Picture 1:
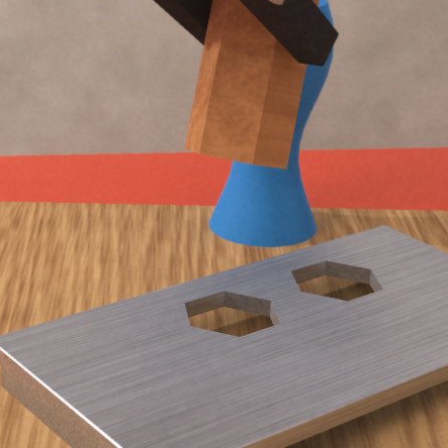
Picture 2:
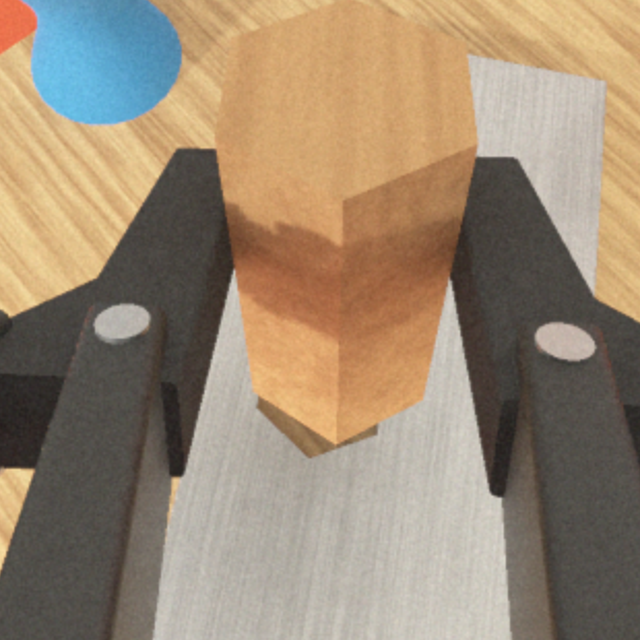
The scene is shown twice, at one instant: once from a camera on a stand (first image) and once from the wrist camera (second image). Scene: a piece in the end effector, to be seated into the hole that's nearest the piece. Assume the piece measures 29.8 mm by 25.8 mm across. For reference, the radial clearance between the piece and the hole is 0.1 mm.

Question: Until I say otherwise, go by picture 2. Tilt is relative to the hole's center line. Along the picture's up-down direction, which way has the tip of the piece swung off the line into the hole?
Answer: Downward
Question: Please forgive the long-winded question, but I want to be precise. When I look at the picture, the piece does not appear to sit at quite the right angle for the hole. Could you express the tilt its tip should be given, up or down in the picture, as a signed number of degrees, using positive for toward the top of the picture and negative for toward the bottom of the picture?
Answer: +18°
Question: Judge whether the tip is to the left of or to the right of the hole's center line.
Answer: left
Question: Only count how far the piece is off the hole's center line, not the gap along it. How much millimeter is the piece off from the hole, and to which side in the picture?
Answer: 1 mm to the left
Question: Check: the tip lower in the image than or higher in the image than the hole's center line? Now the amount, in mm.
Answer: 1 mm lower
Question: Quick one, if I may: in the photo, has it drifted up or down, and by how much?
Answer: Down, 1 mm
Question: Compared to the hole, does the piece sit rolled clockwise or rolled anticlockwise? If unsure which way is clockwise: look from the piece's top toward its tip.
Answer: anticlockwise
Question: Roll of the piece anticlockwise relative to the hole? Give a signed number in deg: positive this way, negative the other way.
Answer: 8
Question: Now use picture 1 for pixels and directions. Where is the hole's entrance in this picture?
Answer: (231, 313)
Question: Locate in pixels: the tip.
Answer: (234, 158)
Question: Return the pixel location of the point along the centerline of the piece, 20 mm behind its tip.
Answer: (248, 88)
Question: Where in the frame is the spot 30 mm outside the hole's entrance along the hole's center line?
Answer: (236, 218)
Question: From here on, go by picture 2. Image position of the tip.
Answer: (338, 351)
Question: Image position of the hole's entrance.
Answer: (322, 384)
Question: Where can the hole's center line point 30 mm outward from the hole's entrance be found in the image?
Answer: (334, 363)
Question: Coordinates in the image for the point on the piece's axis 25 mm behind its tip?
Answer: (341, 263)
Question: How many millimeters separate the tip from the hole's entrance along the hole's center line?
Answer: 48 mm
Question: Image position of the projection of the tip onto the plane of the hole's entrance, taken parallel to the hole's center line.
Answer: (319, 388)
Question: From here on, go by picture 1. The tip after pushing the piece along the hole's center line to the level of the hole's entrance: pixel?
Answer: (228, 313)
